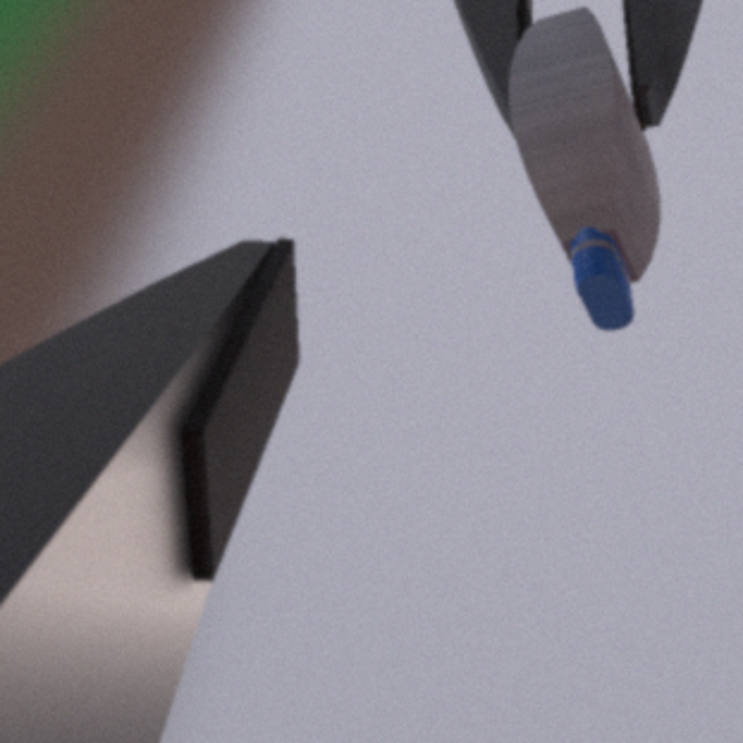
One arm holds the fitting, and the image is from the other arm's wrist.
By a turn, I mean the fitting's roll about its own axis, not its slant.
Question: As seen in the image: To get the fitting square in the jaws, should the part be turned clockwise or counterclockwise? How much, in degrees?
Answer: Clockwise, 7.3 degrees

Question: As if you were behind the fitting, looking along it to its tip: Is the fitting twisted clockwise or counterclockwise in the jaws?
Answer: Clockwise

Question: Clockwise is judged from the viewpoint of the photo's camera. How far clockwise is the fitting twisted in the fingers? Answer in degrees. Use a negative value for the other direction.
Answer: -7.3
